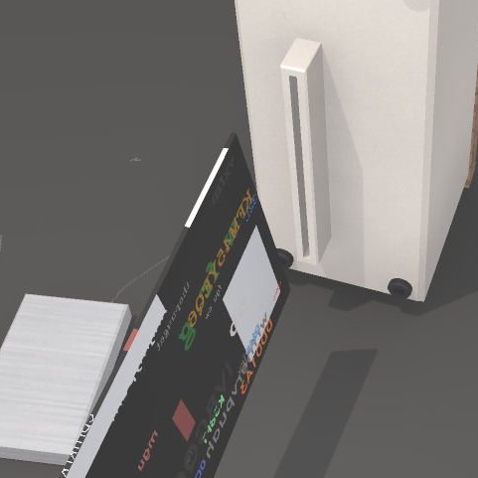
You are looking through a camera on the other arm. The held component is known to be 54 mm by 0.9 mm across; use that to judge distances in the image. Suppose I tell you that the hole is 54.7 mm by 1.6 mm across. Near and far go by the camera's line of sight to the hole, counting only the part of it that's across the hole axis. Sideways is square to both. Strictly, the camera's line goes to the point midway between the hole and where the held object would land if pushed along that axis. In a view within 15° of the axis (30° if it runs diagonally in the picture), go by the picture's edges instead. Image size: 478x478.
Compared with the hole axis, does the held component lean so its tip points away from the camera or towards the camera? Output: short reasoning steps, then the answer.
Tip at (264, 218)
50 mm back along its center line: (154, 464)
If it were straight, that would be at (146, 444)
The difference has a component of 18.7 px away from the camera
At about 2.53 px/mm, that's 18.7 / 2.53 = 7.4 mm
Its rear end leans asin(7.4 / 50) = 9° that way, so its tip points towards the camera
Final answer: towards

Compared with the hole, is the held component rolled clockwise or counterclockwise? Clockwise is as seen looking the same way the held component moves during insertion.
counterclockwise

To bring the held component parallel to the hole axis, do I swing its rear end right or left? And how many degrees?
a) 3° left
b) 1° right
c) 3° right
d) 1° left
a

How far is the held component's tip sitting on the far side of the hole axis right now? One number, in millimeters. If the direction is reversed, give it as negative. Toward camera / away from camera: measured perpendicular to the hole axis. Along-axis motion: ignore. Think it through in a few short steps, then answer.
Tip at (264, 218), hole at (300, 175)
Gap along the axis ≈ 17.4 mm
Pushed straight in, it lands at (296, 157)
Its miss has a component of 14.6 px towards the camera
Scale that way ≈ 3.1 px/mm
Offset = 14.6 / 3.1 = 4.7 mm
Final answer: -4.7

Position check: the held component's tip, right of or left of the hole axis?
left

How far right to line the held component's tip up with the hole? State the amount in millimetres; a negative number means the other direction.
+2.4

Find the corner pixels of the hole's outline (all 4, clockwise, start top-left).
(289, 78), (297, 79), (309, 257), (303, 255)

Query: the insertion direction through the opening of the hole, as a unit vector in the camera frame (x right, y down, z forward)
[0.30, -0.66, 0.69]

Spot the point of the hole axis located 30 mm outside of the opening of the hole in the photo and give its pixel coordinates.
(244, 286)

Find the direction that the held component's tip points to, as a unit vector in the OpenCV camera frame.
[0.30, -0.76, 0.57]

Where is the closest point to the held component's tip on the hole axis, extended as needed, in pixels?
(269, 236)
